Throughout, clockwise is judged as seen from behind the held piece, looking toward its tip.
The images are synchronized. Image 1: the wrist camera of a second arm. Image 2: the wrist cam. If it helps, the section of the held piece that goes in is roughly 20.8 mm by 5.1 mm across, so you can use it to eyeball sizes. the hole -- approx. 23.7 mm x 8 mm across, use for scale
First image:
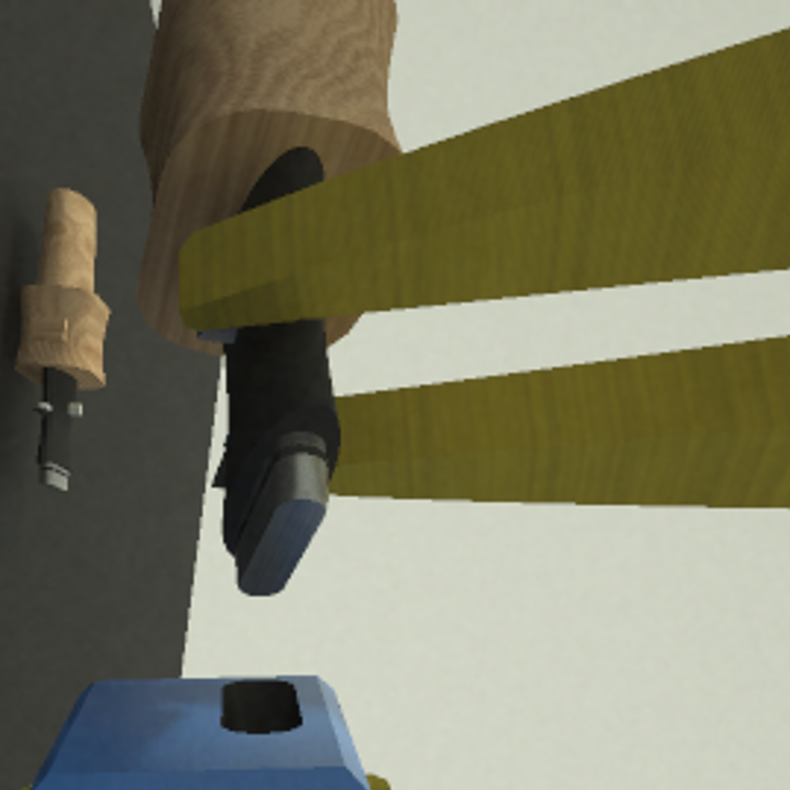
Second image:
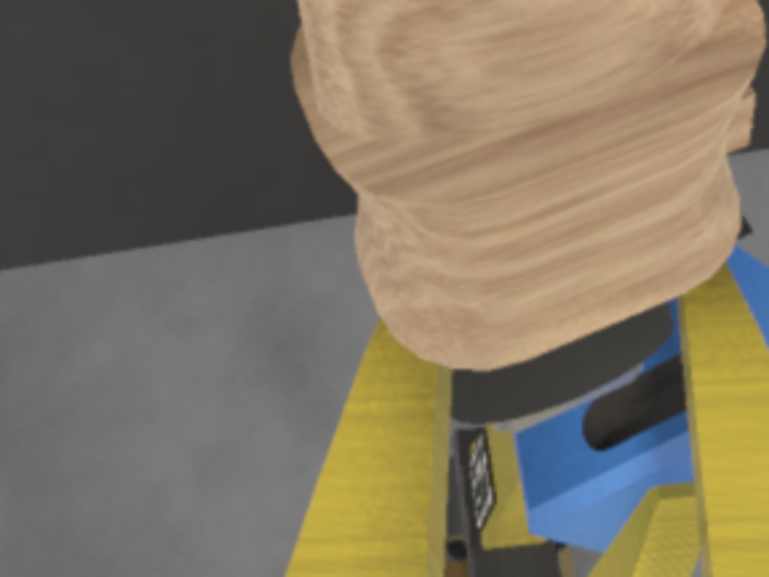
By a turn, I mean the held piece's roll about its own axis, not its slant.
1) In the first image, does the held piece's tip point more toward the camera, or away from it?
Toward
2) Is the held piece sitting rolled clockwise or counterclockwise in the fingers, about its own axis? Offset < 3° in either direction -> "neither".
Counterclockwise
